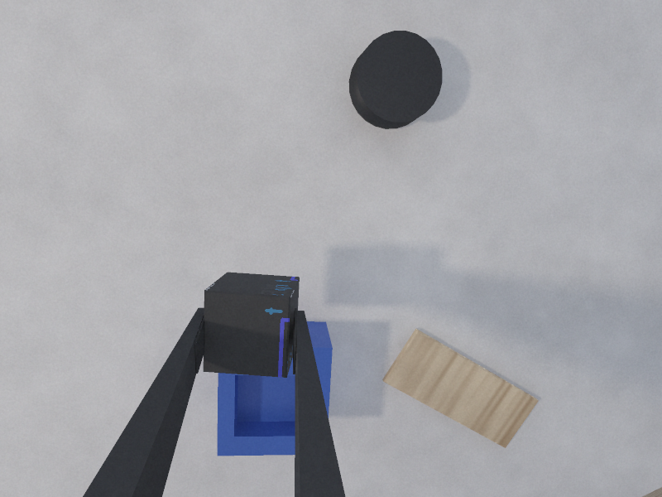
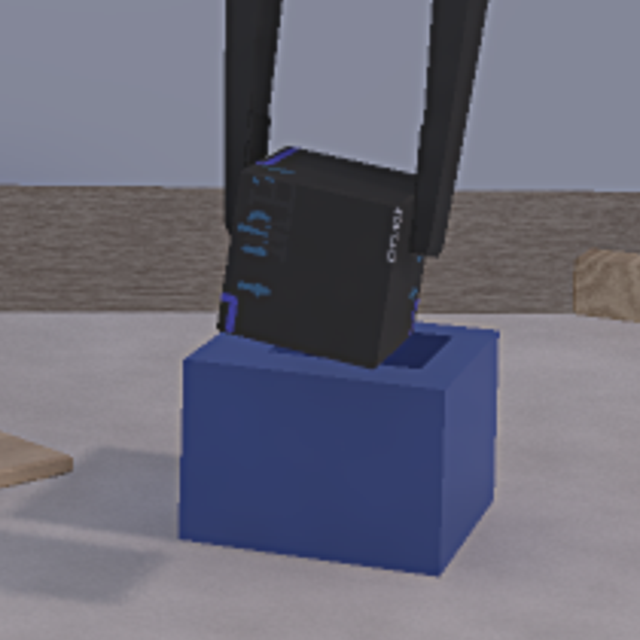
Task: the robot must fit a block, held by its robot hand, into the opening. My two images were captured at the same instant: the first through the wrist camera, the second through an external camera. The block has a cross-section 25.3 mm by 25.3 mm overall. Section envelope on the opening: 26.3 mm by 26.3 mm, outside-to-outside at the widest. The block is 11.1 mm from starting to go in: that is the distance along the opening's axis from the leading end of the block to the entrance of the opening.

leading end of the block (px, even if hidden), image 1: (262, 309)
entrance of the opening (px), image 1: (268, 406)
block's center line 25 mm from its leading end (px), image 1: (246, 334)
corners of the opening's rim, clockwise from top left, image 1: (235, 375), (302, 375), (299, 436), (234, 436)
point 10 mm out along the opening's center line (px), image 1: (266, 420)
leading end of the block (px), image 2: (316, 333)
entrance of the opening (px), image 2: (361, 343)
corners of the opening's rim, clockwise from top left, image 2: (267, 351), (307, 320), (452, 336), (420, 369)
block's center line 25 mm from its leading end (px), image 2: (340, 176)
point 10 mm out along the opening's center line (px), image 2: (363, 285)
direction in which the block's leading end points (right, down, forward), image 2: [-0.15, 0.99, 0.04]
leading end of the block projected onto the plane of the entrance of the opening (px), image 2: (313, 405)
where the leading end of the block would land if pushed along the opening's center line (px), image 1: (264, 299)

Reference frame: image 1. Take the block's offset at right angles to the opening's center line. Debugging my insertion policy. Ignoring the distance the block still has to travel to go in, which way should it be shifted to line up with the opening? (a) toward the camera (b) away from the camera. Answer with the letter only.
b

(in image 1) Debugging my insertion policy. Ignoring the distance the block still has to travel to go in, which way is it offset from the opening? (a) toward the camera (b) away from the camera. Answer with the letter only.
a

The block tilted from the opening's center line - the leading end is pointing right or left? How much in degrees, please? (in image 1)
right, 7 degrees

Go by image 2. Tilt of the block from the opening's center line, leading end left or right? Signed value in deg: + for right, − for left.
-7

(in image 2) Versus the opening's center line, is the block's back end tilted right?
yes
